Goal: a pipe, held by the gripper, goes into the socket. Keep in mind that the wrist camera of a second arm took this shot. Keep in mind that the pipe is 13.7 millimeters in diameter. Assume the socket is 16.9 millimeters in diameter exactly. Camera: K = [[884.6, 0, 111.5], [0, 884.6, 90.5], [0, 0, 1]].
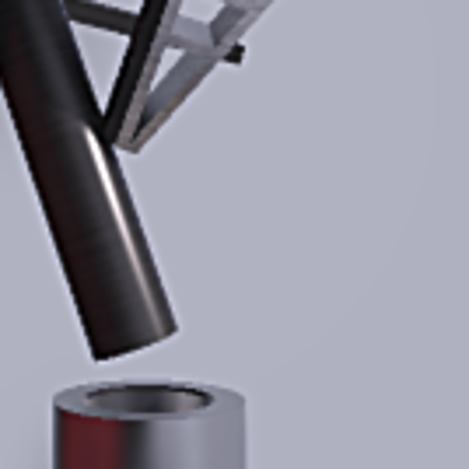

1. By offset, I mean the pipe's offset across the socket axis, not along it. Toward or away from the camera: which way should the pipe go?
Toward the camera
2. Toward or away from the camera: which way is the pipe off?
Away from the camera
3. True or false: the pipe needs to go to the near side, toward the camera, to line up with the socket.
True
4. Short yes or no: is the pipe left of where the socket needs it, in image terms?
Yes
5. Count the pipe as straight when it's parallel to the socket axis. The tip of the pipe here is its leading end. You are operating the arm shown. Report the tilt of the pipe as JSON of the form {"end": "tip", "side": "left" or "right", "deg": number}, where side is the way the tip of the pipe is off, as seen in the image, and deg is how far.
{"end": "tip", "side": "right", "deg": 20}
